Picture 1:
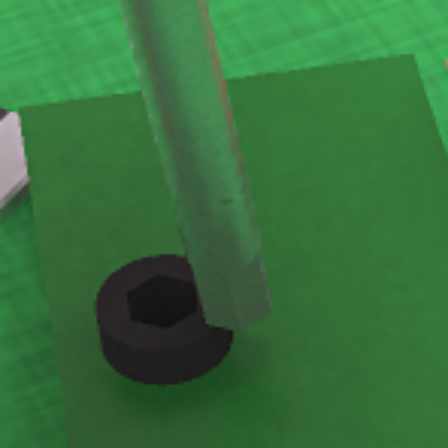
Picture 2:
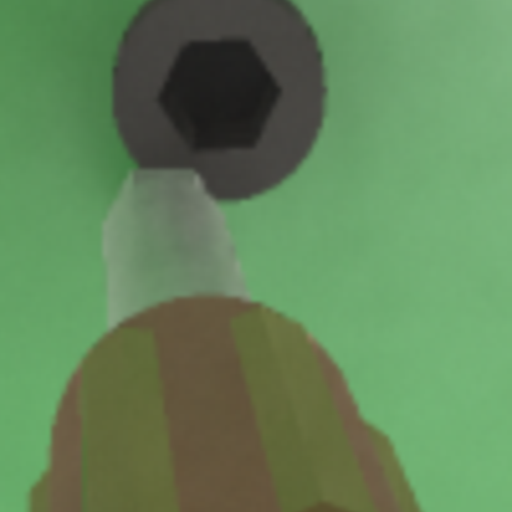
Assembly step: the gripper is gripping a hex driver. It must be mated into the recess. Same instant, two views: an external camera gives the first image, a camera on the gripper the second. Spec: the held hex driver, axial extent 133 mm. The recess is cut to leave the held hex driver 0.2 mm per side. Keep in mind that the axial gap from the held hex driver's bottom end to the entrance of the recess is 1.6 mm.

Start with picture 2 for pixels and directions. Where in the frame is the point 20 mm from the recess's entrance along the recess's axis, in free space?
(219, 157)
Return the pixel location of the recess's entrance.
(219, 95)
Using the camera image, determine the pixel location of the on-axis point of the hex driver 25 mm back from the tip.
(172, 277)
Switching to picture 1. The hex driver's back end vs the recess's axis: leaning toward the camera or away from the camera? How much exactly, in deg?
2° away
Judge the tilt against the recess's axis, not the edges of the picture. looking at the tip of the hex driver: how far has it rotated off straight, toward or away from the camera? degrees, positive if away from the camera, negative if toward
-2°
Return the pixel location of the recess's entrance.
(162, 301)
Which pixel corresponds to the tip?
(238, 308)
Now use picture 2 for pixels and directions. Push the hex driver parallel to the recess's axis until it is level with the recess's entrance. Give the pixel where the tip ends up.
(162, 216)
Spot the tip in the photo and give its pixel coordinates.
(162, 221)
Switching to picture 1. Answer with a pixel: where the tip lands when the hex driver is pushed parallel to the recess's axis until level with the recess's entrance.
(239, 318)
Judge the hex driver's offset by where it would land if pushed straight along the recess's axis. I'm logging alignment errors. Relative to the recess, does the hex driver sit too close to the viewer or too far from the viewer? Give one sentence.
It sits too close to the viewer.
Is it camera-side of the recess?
Yes.
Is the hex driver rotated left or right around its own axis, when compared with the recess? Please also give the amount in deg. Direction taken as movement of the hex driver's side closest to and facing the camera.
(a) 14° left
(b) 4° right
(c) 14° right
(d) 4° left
d
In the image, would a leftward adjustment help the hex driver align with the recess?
Yes
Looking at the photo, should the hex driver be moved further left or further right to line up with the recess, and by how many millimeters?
Further left, 8.4 mm
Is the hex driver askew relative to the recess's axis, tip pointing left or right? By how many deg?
5° right
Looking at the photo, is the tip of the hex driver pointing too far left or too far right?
It's pointing too far right.
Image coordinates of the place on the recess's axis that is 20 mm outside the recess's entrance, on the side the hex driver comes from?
(144, 175)
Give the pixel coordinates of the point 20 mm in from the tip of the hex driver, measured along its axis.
(206, 179)
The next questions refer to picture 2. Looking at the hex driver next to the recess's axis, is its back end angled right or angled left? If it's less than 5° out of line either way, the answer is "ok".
ok
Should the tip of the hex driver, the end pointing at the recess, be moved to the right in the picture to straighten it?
Yes
